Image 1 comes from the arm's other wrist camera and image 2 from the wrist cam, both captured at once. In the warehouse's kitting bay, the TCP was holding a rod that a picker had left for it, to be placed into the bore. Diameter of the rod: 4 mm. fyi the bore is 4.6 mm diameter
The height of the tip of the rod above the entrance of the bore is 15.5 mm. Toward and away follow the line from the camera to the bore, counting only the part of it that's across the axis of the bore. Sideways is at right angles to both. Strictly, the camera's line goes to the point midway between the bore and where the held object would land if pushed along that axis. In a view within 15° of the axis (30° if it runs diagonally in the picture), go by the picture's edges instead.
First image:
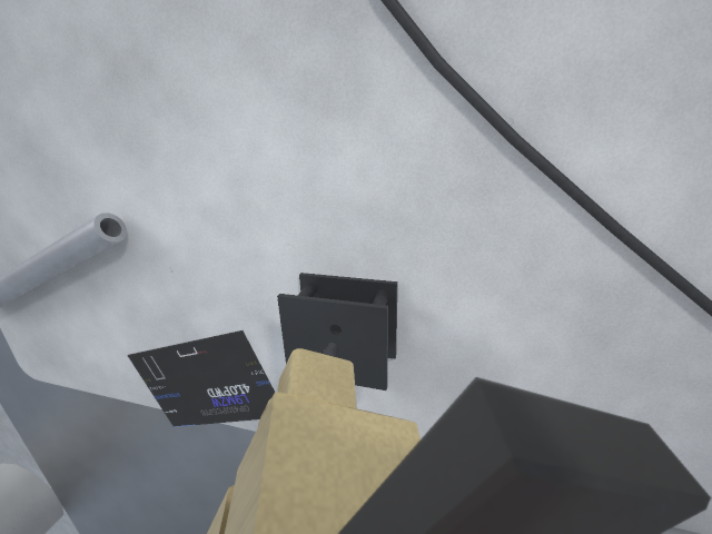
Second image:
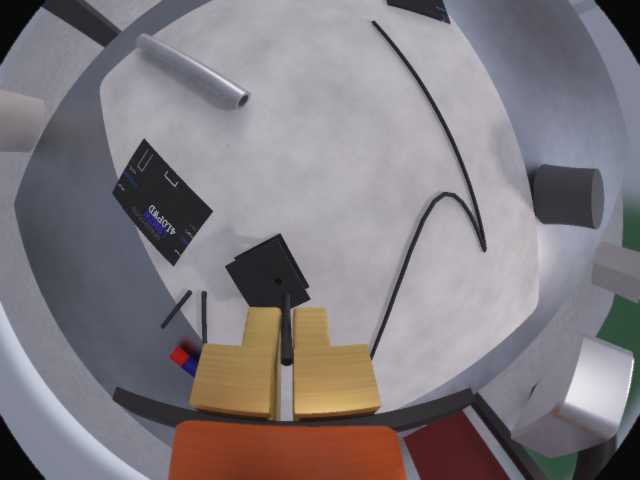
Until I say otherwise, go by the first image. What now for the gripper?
Swing the rod's back end 3 deg further from the camera, pivoting on its tip. Move the rod 2 mm to the left and 6 mm further from the camera. Then slide it straight in.
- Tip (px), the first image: (332, 347)
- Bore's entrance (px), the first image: (335, 330)
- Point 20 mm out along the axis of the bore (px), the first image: (315, 364)
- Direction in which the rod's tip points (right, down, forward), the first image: [0.25, -0.34, 0.91]
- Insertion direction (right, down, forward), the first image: [0.27, -0.38, 0.88]
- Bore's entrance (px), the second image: (278, 281)
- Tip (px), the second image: (286, 296)
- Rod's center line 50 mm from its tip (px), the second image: (286, 359)
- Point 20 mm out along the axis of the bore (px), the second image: (274, 296)
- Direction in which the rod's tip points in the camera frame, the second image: [-0.14, -0.19, 0.97]
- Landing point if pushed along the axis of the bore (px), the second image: (287, 285)
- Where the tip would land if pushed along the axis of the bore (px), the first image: (347, 322)

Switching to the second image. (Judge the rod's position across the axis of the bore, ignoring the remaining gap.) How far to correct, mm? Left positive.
6 mm

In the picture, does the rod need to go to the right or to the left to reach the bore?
It needs to go to the left.
